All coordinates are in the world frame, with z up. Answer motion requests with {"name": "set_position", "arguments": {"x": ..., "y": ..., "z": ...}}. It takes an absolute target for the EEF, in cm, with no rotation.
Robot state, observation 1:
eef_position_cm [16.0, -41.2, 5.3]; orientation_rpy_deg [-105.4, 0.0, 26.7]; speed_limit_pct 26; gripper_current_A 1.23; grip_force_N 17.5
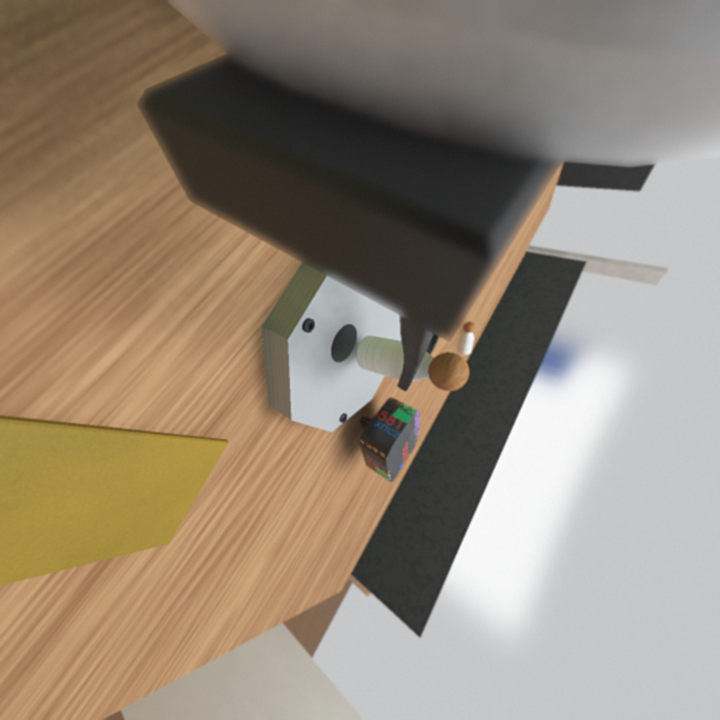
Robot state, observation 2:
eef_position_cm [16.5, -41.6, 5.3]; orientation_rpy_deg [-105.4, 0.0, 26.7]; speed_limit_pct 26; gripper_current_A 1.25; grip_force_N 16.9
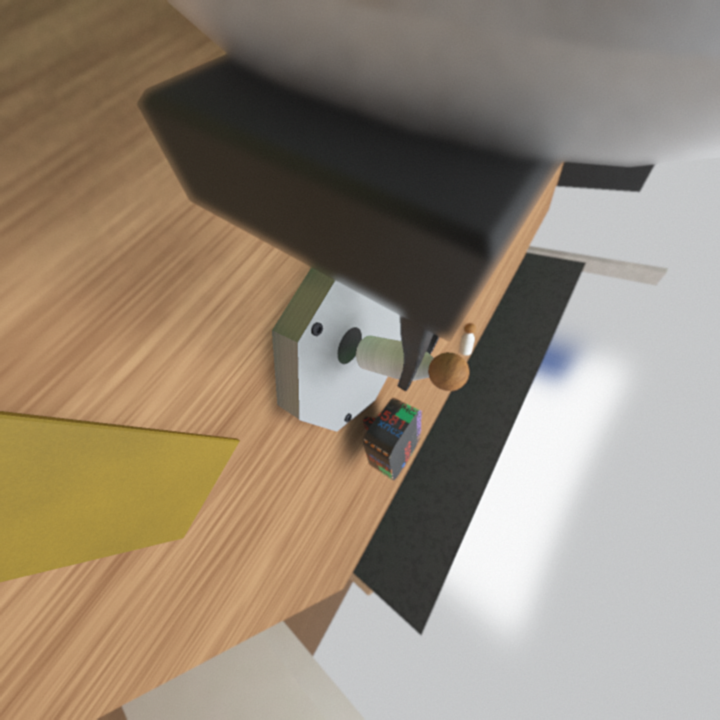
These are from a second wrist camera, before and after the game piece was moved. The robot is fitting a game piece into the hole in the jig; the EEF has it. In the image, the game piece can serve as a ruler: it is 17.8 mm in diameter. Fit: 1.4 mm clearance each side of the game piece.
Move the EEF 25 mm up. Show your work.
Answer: Now at [16.5, -41.6, 5.3]
Move by [0.0, 0.0, 2.5]
x: 16.5 + 0.0 = 16.5
y: -41.6 + 0.0 = -41.6
z: 5.3 + 2.5 = 7.8
=> {"name": "set_position", "arguments": {"x": 16.5, "y": -41.6, "z": 7.8}}
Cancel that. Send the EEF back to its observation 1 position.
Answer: {"name": "set_position", "arguments": {"x": 16.0, "y": -41.2, "z": 5.3}}
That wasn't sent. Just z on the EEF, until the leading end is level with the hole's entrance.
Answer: {"name": "set_position", "arguments": {"x": 16.5, "y": -41.6, "z": 4.4}}
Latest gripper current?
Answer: 1.25 A
